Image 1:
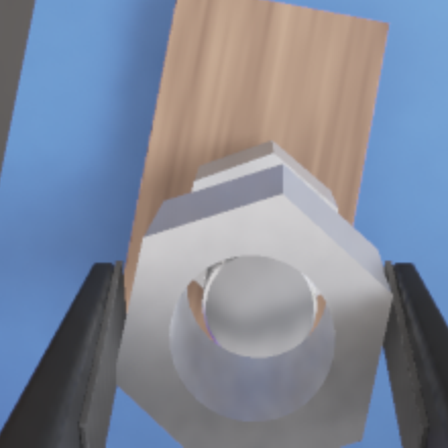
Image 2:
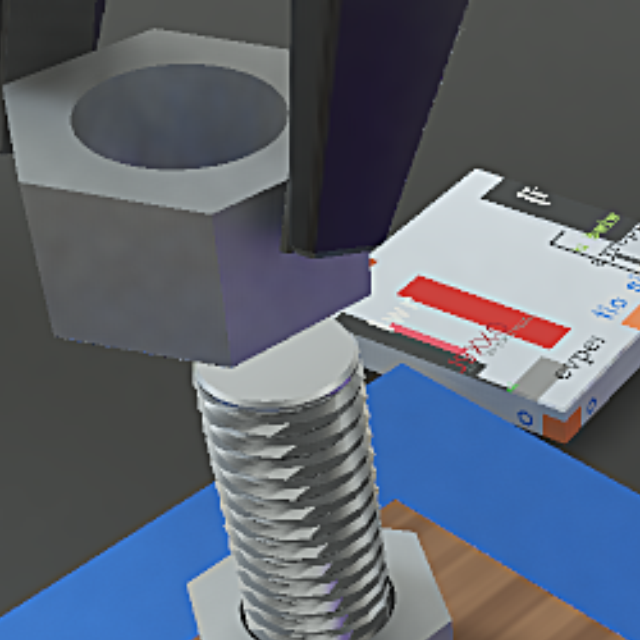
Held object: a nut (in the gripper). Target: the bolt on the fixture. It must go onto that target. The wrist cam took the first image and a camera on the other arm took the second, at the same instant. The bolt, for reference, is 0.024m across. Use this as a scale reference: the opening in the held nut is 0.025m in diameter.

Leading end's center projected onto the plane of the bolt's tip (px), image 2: (228, 397)
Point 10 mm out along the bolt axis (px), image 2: (265, 291)
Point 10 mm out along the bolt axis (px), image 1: (260, 327)
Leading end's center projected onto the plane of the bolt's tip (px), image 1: (256, 250)
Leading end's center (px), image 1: (257, 286)
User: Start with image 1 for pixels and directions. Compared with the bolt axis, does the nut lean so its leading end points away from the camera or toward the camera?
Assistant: Toward
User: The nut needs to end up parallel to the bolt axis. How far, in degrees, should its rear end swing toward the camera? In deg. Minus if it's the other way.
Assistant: 1.6
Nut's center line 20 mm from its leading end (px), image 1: (252, 337)
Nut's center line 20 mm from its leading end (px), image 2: (181, 117)
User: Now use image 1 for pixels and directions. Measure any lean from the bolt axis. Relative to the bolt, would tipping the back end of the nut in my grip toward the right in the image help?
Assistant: Yes
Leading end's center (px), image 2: (202, 267)
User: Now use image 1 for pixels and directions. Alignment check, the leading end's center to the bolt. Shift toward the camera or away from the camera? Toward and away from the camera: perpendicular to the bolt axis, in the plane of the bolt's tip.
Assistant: Away
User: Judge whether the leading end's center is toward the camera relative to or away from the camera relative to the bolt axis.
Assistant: Toward
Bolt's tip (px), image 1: (259, 307)
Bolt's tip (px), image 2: (275, 353)
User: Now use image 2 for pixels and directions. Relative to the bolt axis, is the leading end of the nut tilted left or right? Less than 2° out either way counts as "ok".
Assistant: Left
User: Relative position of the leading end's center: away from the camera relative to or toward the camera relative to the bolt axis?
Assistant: Toward
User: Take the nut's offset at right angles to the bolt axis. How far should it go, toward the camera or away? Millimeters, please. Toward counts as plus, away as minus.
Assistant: -8.5 mm
